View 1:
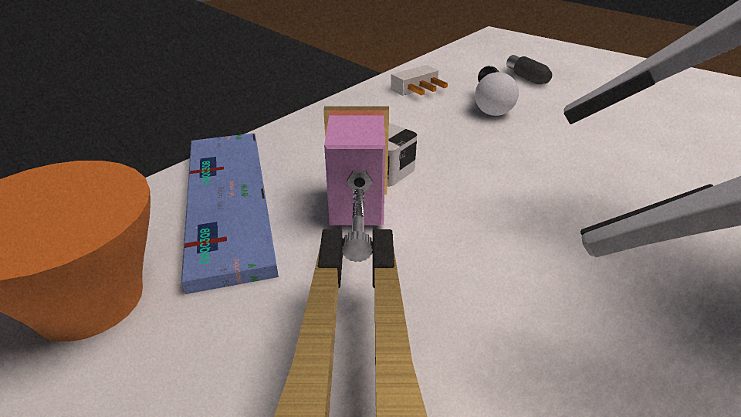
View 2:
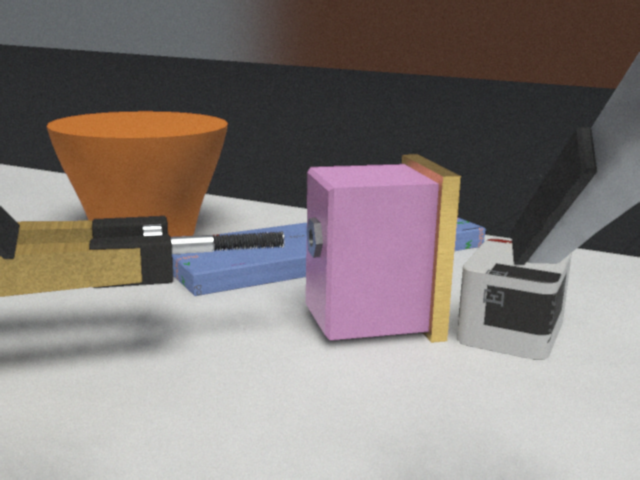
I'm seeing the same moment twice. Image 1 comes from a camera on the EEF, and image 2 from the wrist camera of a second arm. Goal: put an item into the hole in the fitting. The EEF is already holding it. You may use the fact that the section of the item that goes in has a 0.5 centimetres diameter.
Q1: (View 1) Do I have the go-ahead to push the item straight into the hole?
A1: Yes. It's lined up and straight, so guide it straight in.
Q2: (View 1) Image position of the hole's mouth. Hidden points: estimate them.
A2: (359, 182)
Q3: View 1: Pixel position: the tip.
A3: (359, 192)
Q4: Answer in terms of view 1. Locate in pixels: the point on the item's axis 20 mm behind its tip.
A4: (358, 219)
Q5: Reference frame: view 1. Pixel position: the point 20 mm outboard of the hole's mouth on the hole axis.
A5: (358, 207)
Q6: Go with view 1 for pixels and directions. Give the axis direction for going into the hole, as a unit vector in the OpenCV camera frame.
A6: [0.00, -0.59, 0.81]
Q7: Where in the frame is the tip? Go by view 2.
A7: (283, 239)
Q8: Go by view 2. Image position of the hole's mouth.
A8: (311, 237)
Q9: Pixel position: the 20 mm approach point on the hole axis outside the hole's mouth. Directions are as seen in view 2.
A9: (243, 241)
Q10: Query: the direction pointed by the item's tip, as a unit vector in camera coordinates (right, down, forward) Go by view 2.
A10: [0.97, -0.05, 0.24]
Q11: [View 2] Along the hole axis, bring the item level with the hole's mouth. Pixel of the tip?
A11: (311, 237)
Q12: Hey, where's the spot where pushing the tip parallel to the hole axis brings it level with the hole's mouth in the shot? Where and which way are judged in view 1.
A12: (359, 182)
